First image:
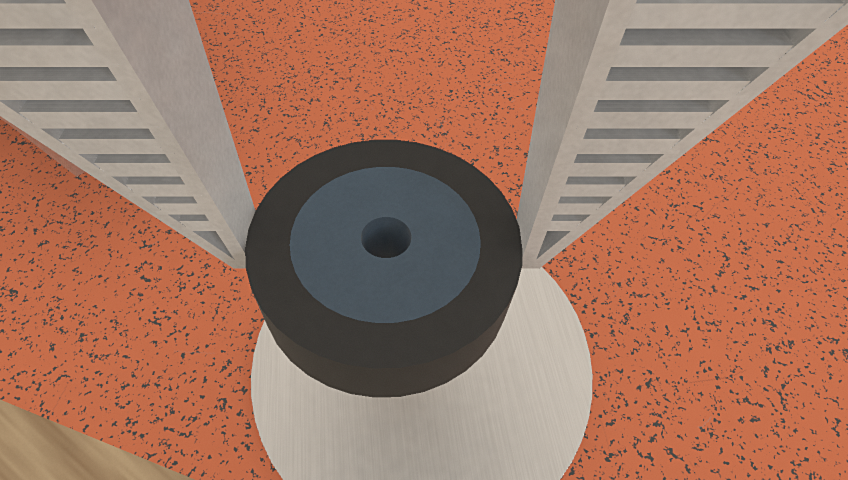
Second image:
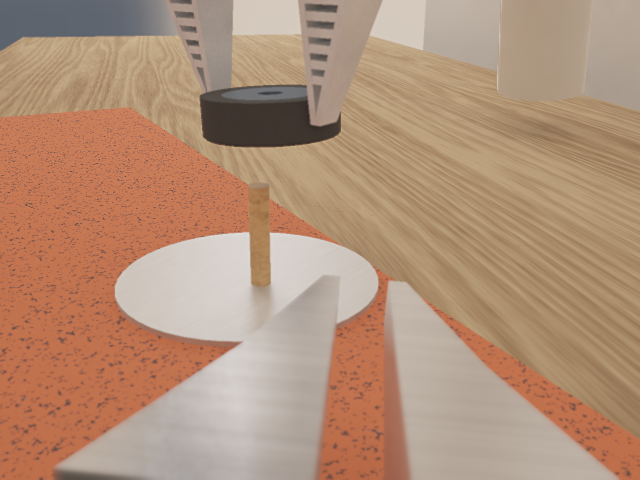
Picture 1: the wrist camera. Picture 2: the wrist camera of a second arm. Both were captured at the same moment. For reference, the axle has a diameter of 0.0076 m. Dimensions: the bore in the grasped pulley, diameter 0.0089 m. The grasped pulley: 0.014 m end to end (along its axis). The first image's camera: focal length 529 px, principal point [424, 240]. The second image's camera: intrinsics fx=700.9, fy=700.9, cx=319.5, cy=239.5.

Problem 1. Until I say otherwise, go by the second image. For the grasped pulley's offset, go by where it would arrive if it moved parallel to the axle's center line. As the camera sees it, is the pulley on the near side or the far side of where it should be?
the far side
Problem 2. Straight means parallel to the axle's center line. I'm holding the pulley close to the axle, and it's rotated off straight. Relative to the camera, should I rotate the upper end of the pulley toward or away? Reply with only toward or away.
toward
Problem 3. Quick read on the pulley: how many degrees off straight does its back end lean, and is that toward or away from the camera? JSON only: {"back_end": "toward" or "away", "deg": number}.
{"back_end": "away", "deg": 2}
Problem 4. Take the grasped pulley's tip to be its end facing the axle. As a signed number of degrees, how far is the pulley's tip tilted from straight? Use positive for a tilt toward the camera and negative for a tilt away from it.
+2°
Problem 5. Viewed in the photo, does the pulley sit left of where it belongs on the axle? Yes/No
No
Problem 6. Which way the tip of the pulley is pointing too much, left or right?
It points too much to the right.
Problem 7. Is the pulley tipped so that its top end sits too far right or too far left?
left
